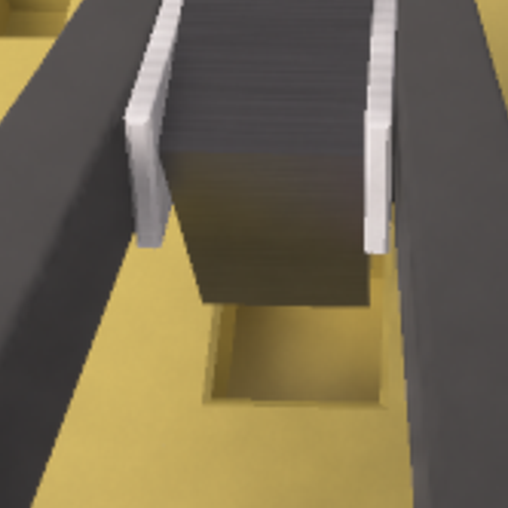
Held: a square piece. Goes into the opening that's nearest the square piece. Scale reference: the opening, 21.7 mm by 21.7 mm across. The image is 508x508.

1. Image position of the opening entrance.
(301, 311)
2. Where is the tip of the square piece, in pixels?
(292, 224)
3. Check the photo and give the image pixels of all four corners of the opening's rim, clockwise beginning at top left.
(229, 229), (384, 233), (379, 400), (210, 396)
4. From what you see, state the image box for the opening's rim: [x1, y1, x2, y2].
[210, 229, 384, 400]
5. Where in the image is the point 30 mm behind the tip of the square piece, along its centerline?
(276, 101)
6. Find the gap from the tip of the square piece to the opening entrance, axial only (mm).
25.7 mm
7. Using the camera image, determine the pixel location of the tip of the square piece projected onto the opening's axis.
(290, 233)
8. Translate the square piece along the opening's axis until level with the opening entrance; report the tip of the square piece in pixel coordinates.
(303, 303)
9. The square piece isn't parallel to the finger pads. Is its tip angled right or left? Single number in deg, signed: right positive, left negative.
0
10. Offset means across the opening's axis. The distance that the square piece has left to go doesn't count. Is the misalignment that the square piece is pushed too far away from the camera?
Yes
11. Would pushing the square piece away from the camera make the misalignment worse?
Yes
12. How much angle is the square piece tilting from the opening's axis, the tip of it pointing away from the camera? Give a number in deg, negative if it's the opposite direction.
0
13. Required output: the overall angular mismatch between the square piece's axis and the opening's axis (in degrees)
0 deg
